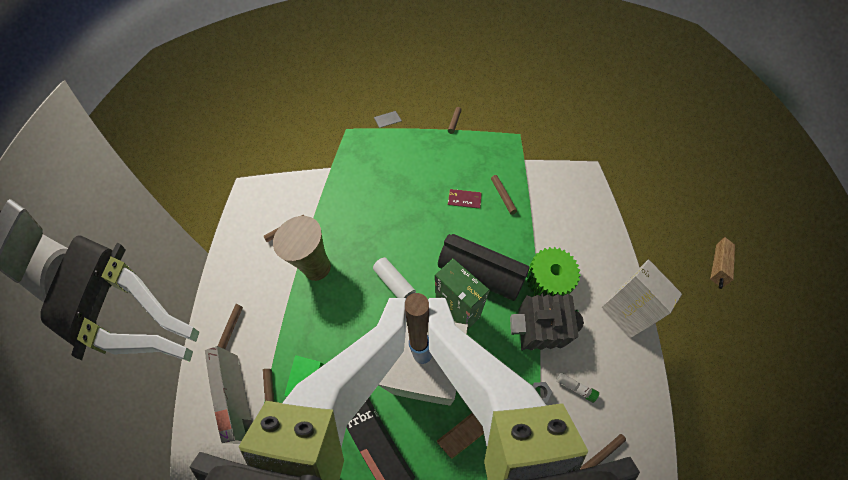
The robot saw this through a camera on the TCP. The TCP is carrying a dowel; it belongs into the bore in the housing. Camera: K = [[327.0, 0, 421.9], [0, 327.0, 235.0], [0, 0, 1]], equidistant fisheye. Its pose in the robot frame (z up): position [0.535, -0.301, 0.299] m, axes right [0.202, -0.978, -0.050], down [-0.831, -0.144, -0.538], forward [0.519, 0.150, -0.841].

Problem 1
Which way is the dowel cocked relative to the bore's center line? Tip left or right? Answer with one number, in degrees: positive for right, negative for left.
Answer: -3

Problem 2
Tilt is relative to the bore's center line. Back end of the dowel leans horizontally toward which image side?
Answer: Right

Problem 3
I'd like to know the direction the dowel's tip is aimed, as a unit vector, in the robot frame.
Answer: [-0.03, 0.05, -1.00]

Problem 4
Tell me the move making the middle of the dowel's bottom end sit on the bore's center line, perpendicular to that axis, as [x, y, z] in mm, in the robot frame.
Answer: [2.0, 0.3, 0.0]

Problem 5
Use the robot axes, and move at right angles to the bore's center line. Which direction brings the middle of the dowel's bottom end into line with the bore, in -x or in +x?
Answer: +x
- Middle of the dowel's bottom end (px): (418, 342)
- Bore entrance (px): (419, 342)
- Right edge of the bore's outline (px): (428, 342)
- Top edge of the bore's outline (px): (419, 333)
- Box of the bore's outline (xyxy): [410, 334, 428, 351]
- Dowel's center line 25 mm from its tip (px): (417, 328)

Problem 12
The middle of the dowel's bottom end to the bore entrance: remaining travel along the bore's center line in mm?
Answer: Hard to tell when looking along the axis: probably 7 to 26 mm. A look from the side would settle it.
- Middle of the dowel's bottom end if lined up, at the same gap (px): (418, 338)
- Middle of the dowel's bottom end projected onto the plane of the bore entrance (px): (419, 346)
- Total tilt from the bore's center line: 3°
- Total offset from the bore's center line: 2.0 mm
